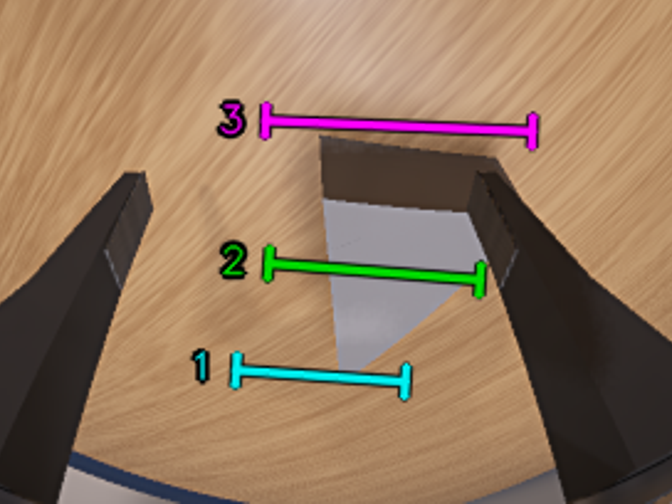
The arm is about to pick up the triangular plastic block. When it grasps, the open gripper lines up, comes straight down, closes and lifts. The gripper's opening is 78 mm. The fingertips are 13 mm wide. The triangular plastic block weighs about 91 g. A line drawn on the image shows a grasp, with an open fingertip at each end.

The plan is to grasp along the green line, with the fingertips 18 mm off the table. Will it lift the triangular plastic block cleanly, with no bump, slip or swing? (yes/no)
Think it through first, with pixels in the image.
Open fingertips: (268, 263) and (480, 279)
Way in: clear.
The fingers overlap it by 13 mm from their tips.
Width at the pads: 40 mm
Once gripped, the pads press on it about 15° from head-on.
Weight: about 91 g
Center of mass: (389, 256), 8 mm horizontally from the middle of where it's gripped
The pads can hold that.
Answer: yes
